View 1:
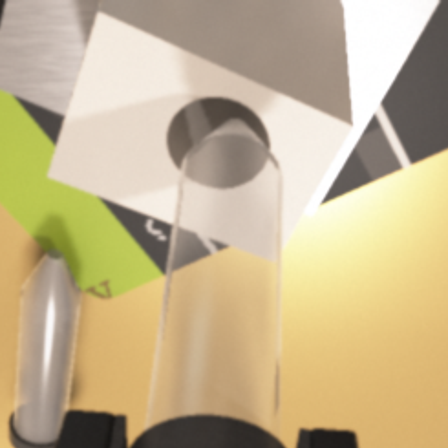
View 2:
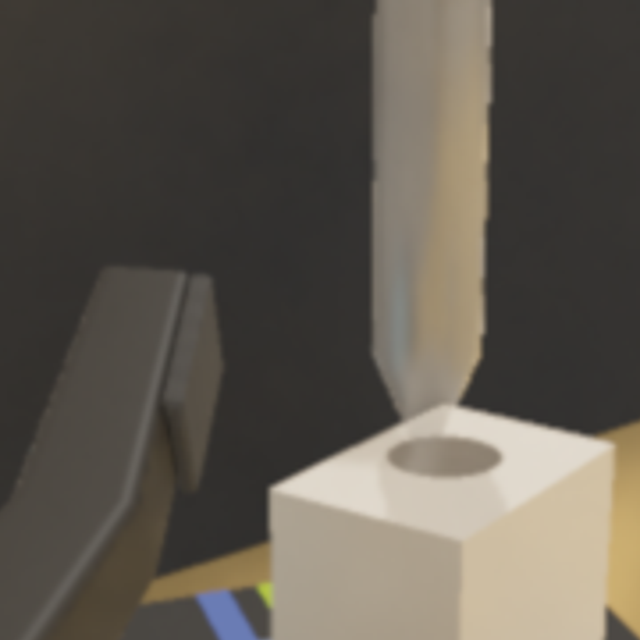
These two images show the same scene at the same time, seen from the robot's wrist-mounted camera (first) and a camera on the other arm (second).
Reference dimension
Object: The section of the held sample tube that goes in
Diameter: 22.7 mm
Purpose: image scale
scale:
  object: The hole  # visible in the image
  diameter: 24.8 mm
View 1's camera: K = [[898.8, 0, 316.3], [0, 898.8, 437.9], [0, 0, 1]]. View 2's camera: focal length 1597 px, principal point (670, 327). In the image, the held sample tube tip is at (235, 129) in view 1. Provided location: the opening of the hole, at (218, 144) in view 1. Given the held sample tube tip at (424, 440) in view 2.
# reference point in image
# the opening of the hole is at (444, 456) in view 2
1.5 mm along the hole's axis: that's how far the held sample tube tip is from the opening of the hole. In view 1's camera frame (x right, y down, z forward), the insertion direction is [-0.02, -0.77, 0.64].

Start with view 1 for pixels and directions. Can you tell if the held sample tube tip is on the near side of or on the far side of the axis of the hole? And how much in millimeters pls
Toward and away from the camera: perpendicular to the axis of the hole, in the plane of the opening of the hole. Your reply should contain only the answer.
Near side, 5.5 mm
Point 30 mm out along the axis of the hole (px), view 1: (211, 221)
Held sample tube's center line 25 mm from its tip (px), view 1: (230, 192)
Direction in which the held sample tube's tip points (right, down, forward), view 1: [-0.02, -0.77, 0.64]
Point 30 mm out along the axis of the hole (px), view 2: (448, 321)
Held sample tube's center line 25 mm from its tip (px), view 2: (427, 330)
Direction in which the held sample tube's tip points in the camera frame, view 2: [-0.06, 0.96, 0.28]
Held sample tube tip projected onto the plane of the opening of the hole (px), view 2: (424, 447)
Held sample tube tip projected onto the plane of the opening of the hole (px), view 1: (235, 126)
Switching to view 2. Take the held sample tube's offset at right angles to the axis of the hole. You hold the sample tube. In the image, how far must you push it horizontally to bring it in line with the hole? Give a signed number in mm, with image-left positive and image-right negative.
-4.4 mm
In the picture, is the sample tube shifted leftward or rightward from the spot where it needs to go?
It's shifted leftward.
